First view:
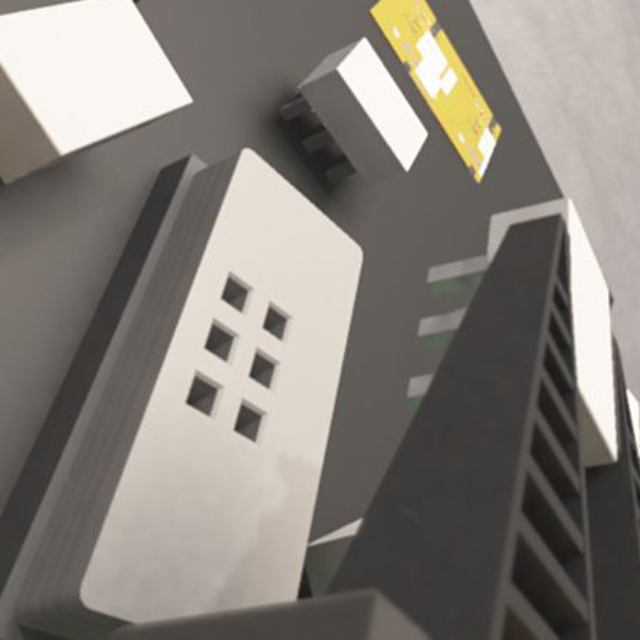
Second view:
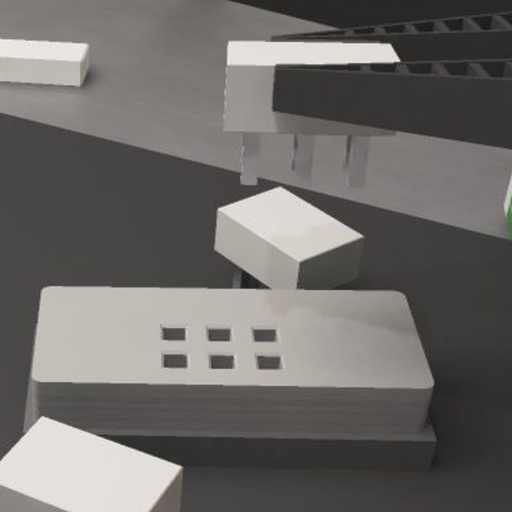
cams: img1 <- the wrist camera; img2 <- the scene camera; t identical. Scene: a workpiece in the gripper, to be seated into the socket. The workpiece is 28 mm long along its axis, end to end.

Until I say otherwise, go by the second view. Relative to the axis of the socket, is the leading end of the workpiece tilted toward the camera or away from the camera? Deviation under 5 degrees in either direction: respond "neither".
toward
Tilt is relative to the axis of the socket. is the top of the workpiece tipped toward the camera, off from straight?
no
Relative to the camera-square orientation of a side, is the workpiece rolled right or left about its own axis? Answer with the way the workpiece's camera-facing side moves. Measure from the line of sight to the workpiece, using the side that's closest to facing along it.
right
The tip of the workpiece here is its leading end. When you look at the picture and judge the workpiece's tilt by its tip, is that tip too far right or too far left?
The tip is too far right.
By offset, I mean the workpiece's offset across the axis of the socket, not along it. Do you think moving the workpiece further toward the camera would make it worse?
No
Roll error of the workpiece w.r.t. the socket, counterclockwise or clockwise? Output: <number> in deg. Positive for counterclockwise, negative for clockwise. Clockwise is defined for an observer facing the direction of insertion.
-5
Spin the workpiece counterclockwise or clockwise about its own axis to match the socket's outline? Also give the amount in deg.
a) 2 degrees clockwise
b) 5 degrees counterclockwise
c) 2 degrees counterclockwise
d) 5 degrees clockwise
b
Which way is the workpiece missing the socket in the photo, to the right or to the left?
It's missing it to the right.
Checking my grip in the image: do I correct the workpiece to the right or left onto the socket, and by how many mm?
Left, 15 mm
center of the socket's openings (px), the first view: (244, 356)
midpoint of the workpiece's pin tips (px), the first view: (437, 355)
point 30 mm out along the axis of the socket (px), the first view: (361, 313)
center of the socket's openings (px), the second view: (221, 346)
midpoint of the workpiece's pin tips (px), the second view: (300, 176)
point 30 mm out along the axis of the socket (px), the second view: (230, 246)
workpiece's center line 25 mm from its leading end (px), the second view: (310, 67)
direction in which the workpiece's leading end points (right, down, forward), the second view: [0.01, 0.88, 0.48]
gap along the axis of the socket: 4.8 cm
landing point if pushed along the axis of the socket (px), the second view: (279, 344)
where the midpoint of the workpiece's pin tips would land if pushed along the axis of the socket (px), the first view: (228, 425)
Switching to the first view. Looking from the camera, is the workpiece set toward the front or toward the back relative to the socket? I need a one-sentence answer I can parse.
It is set toward the front.
